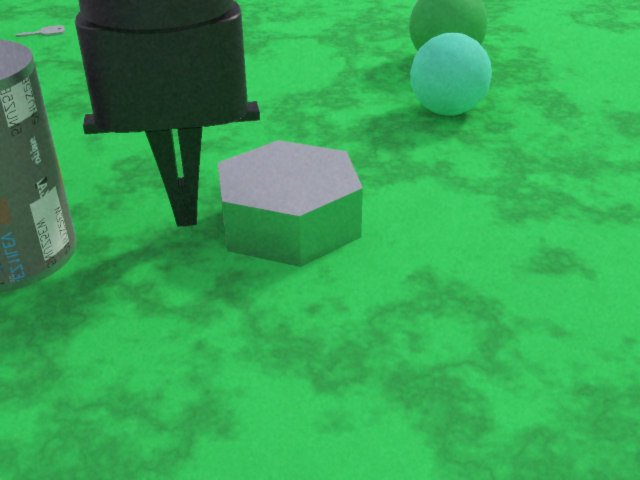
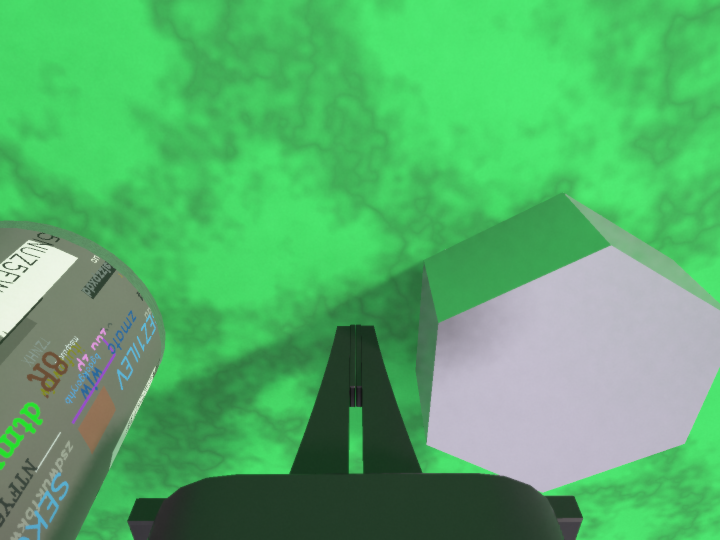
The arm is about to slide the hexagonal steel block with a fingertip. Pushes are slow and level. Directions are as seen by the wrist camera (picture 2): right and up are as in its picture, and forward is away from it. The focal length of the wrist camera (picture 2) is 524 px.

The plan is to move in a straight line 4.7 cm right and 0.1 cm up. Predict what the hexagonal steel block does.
It slides along with almost no turn.
